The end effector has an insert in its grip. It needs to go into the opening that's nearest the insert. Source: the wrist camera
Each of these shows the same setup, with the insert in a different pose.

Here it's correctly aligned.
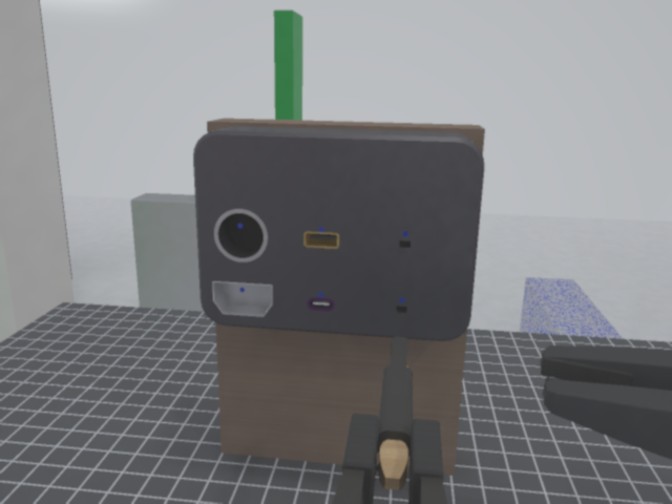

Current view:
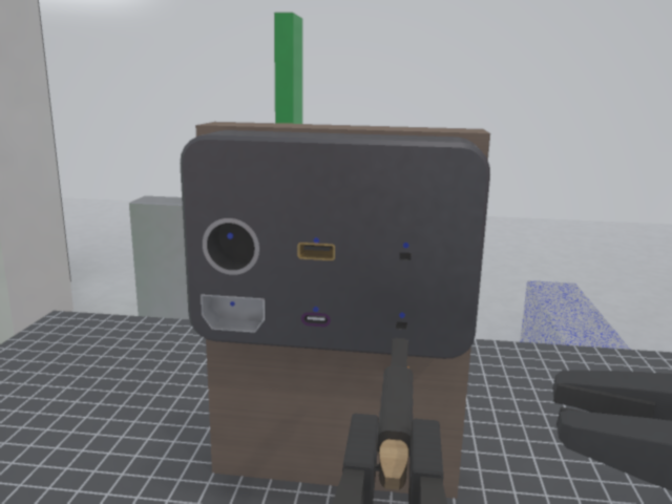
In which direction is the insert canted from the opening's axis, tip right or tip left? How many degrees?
0 degrees
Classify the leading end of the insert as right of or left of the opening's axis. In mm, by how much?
0 mm
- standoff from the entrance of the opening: 13 mm

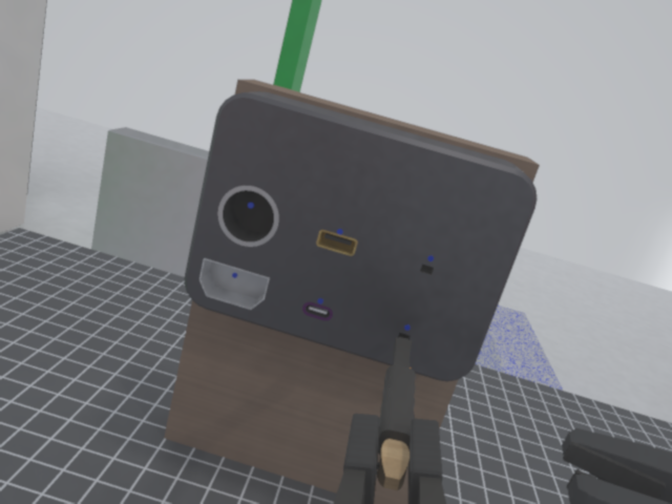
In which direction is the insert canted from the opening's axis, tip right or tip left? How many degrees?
right, 1 degree
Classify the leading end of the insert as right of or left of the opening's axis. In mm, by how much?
0 mm
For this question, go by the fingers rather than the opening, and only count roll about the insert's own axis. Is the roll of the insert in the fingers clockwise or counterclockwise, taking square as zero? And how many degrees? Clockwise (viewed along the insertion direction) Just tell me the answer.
clockwise, 8 degrees
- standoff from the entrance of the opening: 5 mm

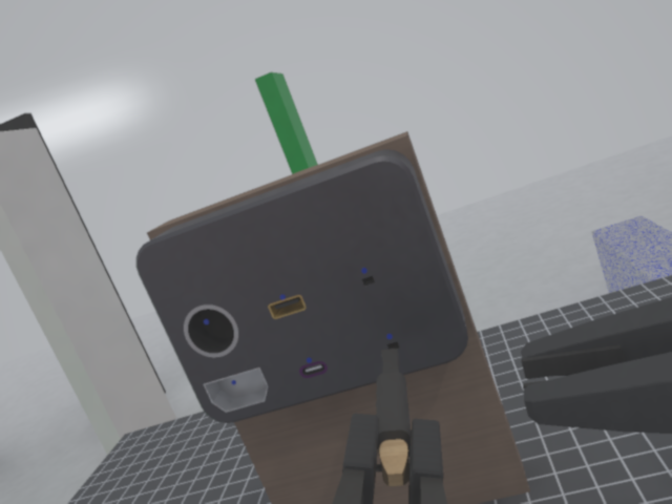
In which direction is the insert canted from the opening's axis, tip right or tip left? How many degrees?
left, 3 degrees
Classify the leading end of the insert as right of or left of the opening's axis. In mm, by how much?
left, 1 mm
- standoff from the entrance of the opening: 10 mm

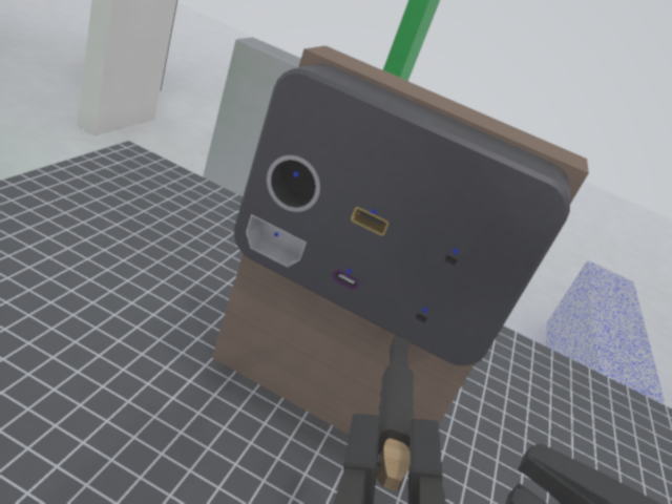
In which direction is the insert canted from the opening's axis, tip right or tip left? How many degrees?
left, 10 degrees
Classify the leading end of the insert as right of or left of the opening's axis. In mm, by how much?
left, 3 mm
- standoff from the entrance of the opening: 20 mm

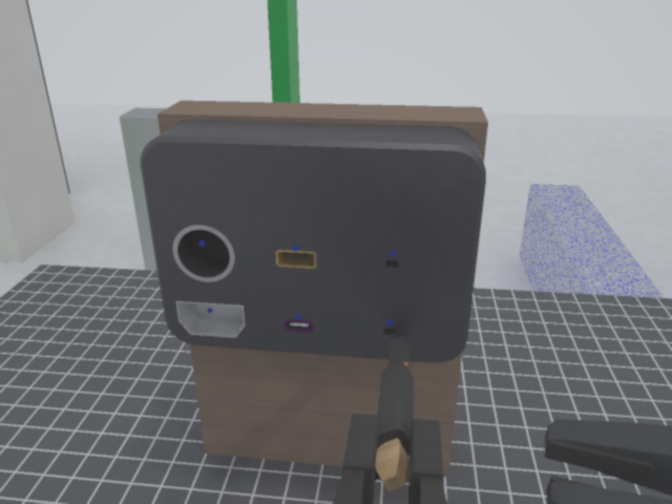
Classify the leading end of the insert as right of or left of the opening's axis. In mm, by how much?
right, 4 mm
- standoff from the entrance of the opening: 1 mm

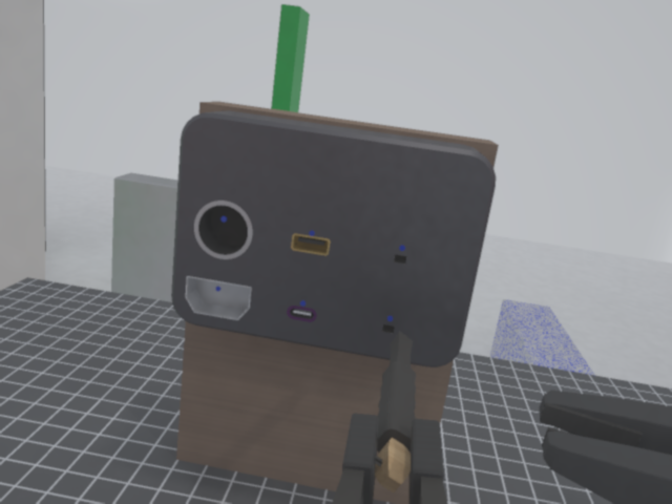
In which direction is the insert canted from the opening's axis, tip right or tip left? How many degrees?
right, 1 degree
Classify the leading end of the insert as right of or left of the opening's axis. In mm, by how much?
right, 5 mm
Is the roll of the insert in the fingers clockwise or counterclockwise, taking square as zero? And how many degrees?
clockwise, 31 degrees
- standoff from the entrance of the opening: 9 mm

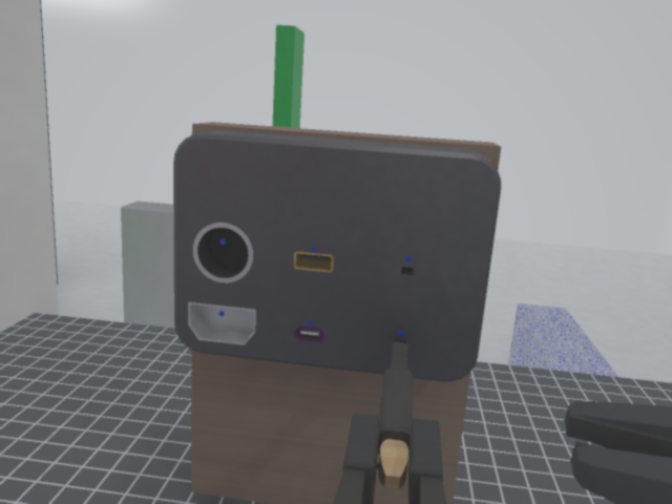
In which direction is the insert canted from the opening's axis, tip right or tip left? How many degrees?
0 degrees
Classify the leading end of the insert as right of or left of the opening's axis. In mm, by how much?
0 mm
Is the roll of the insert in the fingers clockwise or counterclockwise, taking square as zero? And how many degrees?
clockwise, 2 degrees
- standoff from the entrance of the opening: 0 mm
